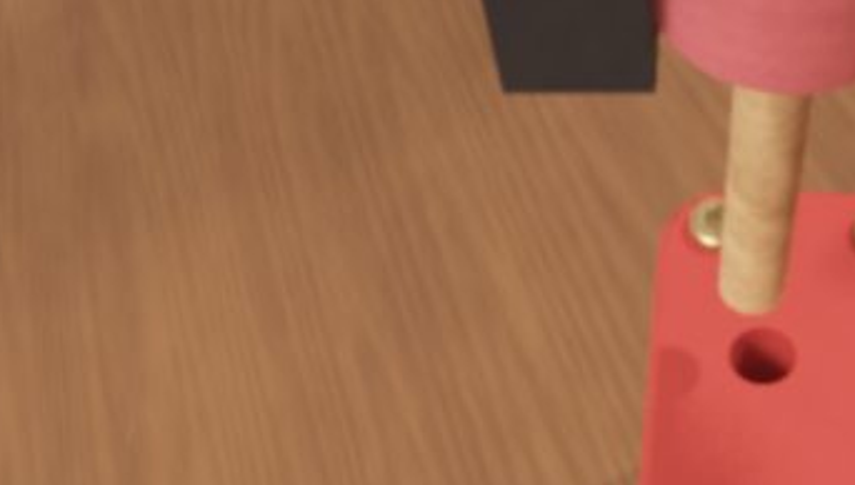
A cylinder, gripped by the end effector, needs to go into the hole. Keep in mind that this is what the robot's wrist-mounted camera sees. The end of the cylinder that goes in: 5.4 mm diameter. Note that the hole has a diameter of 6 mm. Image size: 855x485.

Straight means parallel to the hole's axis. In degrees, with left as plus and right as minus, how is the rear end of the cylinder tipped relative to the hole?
-3°
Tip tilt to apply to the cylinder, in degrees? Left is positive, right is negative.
-3°
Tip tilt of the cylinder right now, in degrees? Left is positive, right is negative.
+3°
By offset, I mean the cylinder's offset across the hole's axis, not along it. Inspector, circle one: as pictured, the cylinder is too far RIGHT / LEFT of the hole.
Left
